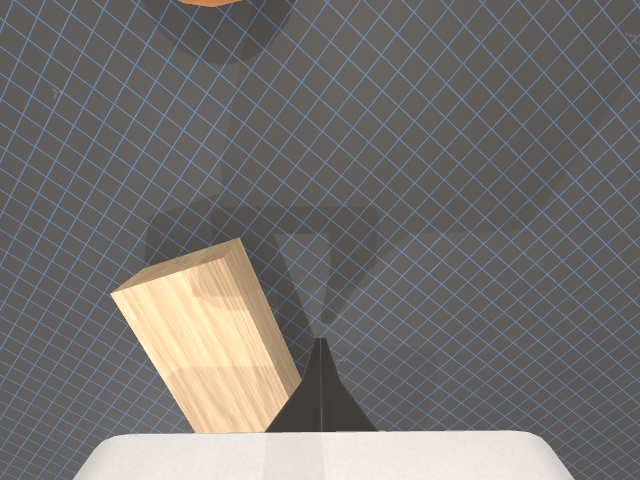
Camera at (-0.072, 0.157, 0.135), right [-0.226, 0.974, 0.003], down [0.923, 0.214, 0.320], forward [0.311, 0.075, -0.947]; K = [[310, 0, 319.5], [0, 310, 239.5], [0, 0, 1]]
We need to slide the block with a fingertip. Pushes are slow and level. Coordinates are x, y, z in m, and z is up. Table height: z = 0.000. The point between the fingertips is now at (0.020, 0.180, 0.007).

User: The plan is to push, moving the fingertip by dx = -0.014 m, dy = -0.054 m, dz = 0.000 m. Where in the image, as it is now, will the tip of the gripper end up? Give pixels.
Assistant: (213, 295)

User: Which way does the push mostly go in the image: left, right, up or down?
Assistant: left

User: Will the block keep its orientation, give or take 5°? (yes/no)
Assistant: no
